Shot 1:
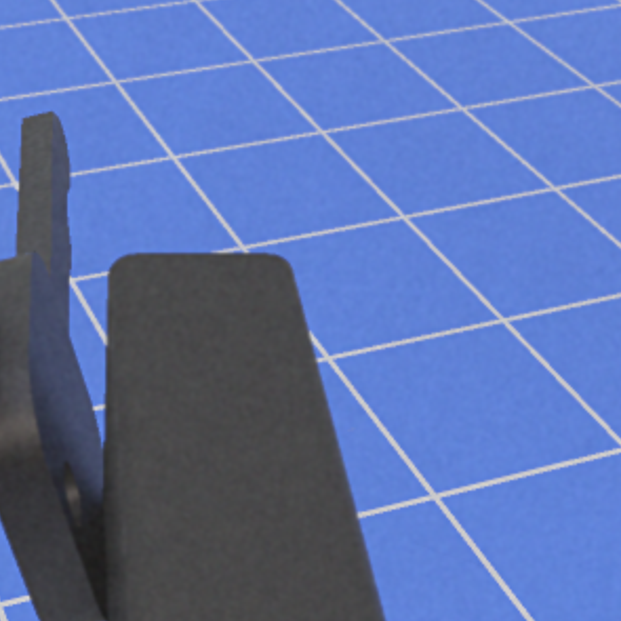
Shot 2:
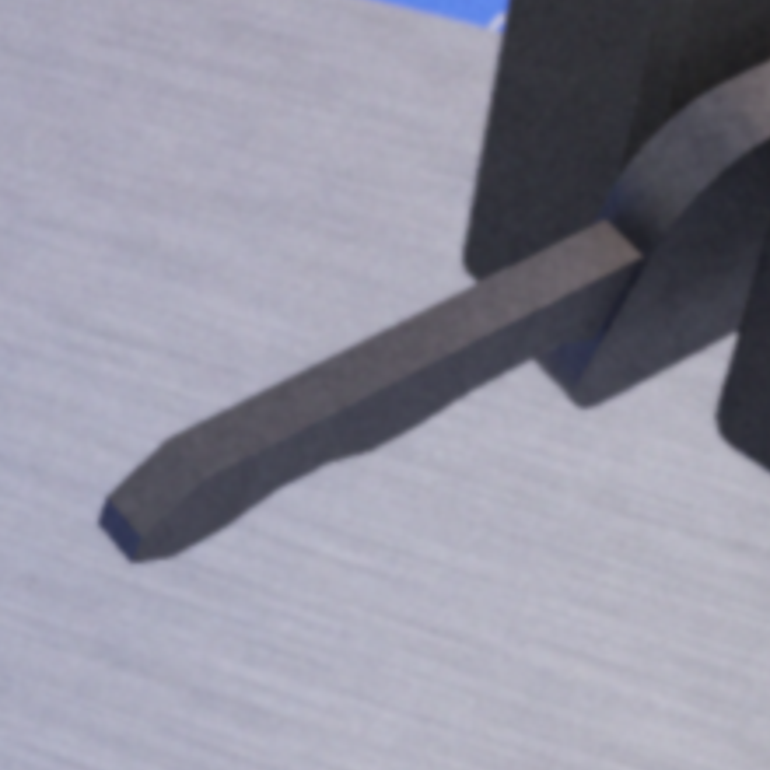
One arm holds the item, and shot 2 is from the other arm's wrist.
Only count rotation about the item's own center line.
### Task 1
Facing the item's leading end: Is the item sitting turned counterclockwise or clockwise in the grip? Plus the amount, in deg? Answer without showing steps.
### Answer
15.7° clockwise
